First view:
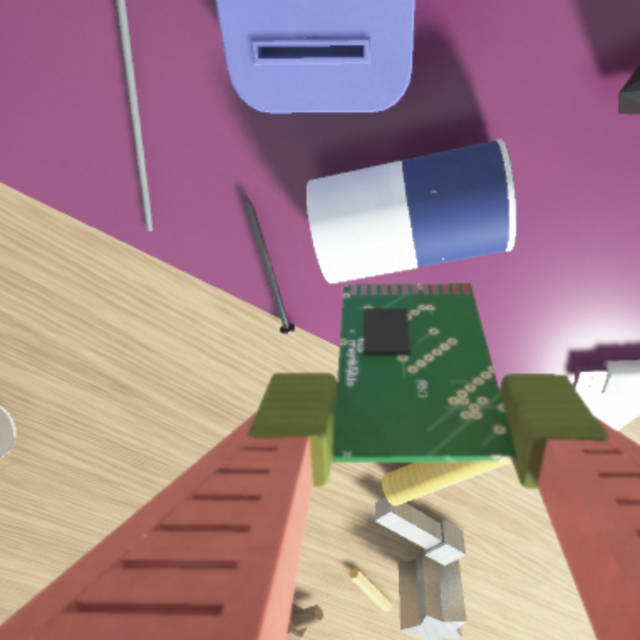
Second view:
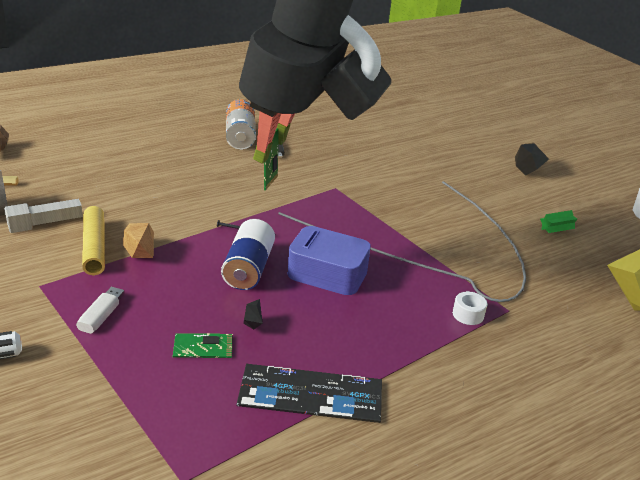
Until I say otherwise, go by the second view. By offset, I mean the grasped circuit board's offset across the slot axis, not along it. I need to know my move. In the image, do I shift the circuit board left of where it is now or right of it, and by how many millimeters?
Right of it, 36.5 mm
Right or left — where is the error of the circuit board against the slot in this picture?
Left
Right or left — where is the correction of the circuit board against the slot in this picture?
Right
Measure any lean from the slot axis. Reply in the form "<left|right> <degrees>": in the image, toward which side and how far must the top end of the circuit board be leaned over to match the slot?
right 2
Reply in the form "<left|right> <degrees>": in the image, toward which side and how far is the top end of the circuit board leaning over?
left 2
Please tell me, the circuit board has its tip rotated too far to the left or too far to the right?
Too far to the right.
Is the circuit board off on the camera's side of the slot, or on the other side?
the camera's side
